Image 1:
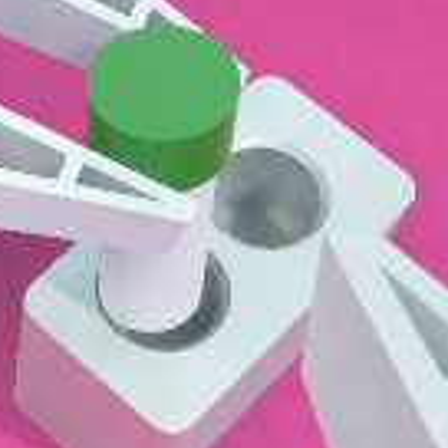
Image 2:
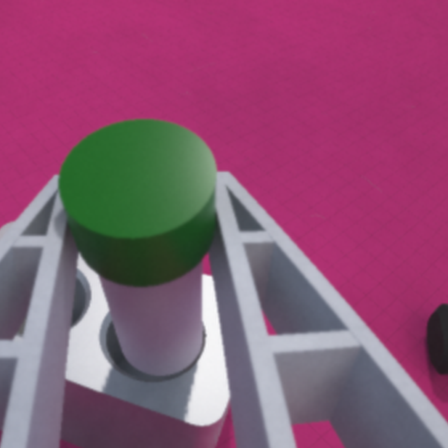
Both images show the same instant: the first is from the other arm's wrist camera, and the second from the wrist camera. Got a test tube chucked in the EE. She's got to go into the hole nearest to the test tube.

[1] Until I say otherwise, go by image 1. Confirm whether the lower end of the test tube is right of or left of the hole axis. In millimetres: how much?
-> 2.3 mm left
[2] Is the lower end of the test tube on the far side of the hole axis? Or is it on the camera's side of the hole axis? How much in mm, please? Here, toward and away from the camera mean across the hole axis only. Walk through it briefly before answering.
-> Image 1: leading end at [149, 291], hole at [163, 290]
Image 2: leading end at [161, 338], hole at [152, 334]
Let g be the gap along the axis, d the offset away from image 1's camera, and s the offset to the right in image 1
s ≈ -2.3 mm
In image 1 it looks -0.9 mm out along the axis: 0.46 g + 0.89 d + 0.01 s = -0.9
In image 2 it looks -1.0 mm out along the axis: 0.53 g - 0.08 d + 0.84 s = -1.0
Solving: g = 1.5 mm, d = -1.8 mm
So: 1.8 mm to the camera's side
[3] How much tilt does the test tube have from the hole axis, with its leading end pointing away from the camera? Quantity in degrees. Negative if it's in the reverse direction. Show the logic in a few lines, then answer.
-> Leading end at [149, 291]
50 mm back along its center line: [161, 112]
If it were straight, that would be at [193, 145]
The difference has a component of 24.5 px away from the camera
At about 5.53 px/mm, that's 24.5 / 5.53 = 4.4 mm
Its upper end leans asin(4.4 / 50) = 5° that way, so its leading end points towards the camera
So: -5
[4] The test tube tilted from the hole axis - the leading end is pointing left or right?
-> right
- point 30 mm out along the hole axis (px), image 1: [188, 210]
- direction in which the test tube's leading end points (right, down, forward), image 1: [0.08, 0.51, 0.86]
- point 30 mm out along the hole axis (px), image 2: [152, 251]
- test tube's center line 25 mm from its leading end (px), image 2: [153, 285]
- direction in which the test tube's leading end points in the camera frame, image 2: [0.08, 0.61, 0.79]
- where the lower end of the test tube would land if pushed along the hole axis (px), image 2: [161, 342]
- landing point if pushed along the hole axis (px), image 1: [148, 294]
